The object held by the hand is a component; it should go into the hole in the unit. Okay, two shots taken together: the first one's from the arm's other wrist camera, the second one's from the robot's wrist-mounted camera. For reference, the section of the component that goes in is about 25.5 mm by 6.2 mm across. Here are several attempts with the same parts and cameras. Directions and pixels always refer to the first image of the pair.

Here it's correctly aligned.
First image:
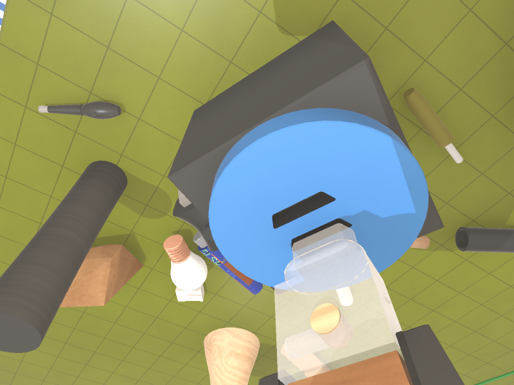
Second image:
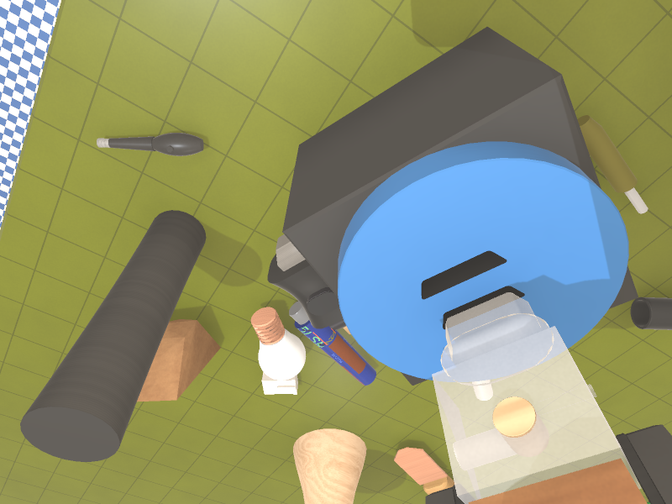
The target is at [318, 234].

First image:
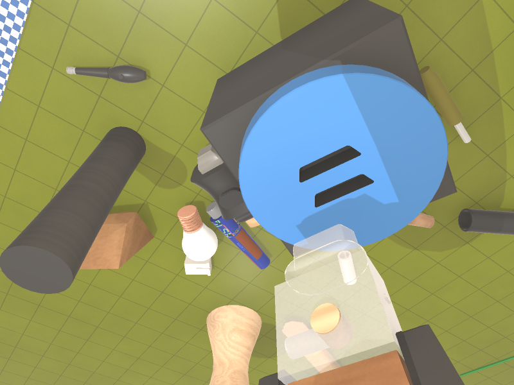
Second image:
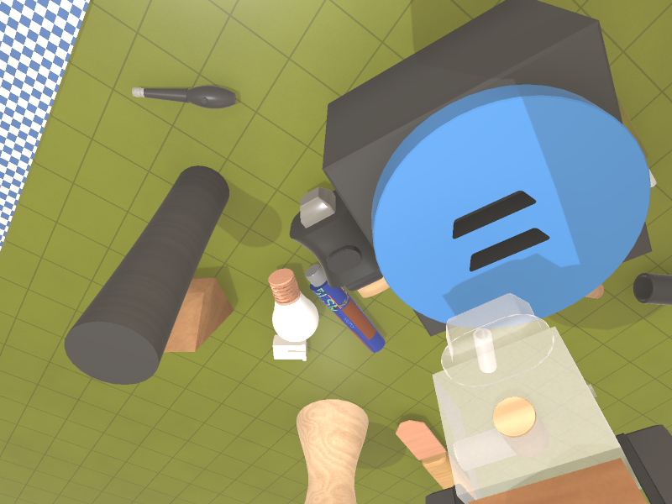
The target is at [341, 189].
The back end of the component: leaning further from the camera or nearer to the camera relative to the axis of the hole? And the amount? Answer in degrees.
0°
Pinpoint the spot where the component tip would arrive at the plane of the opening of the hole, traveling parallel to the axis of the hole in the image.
[313, 210]

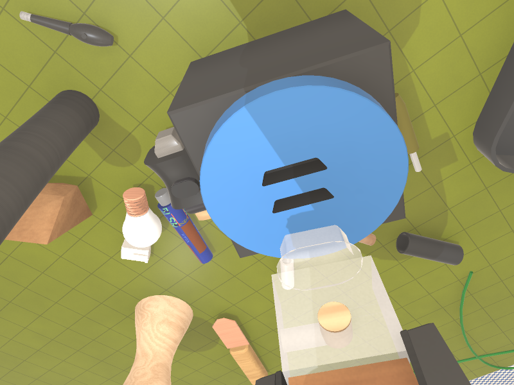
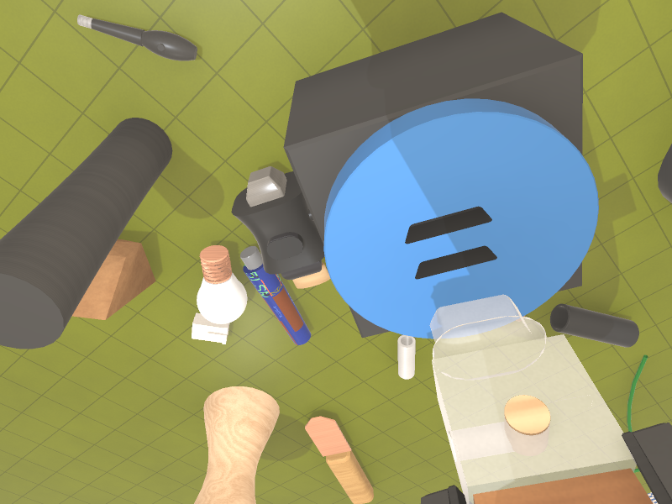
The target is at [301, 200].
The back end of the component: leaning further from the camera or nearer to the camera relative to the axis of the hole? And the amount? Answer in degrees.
Further, 2°
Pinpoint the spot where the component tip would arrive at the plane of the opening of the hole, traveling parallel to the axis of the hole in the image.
[306, 209]

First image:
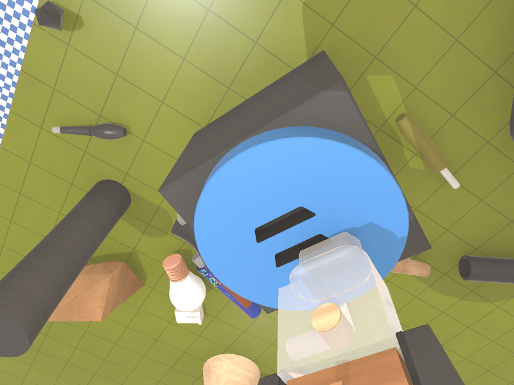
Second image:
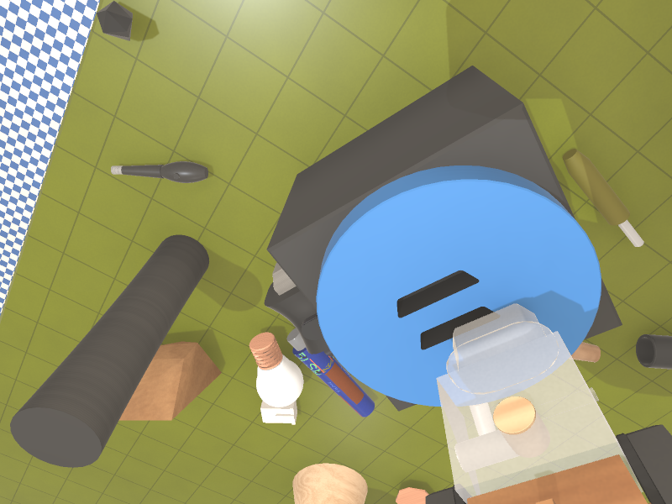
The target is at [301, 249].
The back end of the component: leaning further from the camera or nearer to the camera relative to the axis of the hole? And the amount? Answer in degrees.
0°
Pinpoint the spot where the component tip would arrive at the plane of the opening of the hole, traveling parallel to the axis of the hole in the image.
[325, 246]

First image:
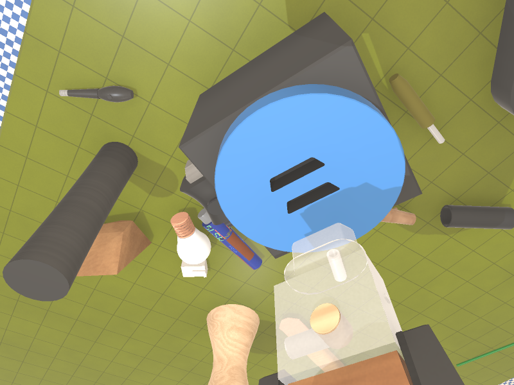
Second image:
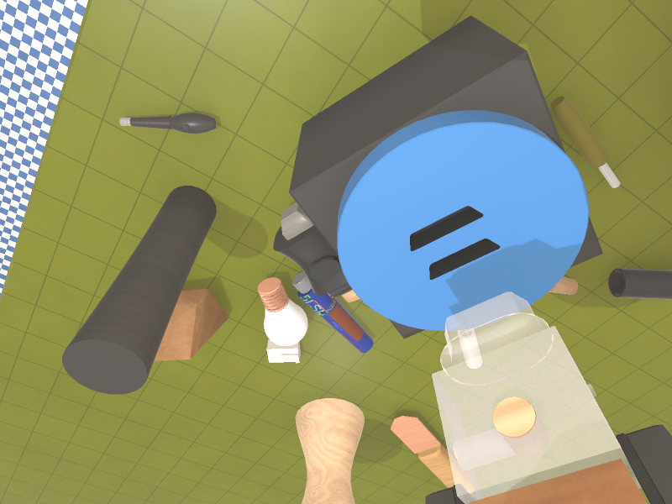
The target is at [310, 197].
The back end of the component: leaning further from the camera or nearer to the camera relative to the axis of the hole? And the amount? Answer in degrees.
0°
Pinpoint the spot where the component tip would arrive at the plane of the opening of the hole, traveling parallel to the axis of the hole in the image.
[310, 197]

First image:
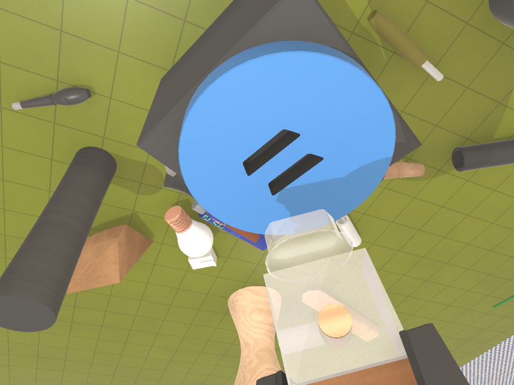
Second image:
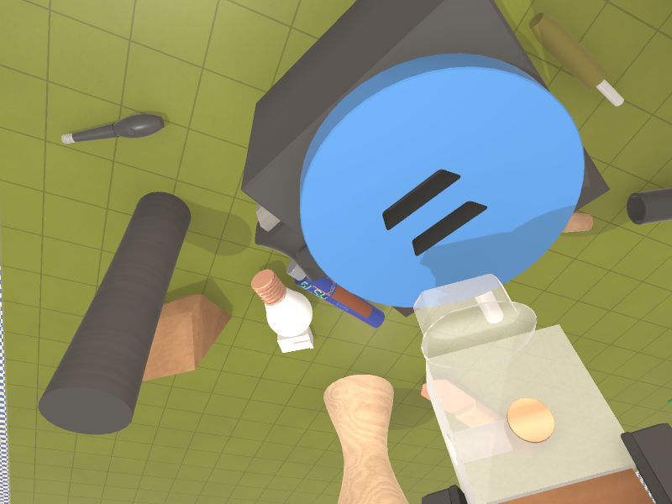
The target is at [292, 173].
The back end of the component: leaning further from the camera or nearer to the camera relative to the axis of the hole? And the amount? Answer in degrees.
Further, 10°
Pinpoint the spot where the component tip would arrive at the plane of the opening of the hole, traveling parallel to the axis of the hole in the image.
[289, 186]
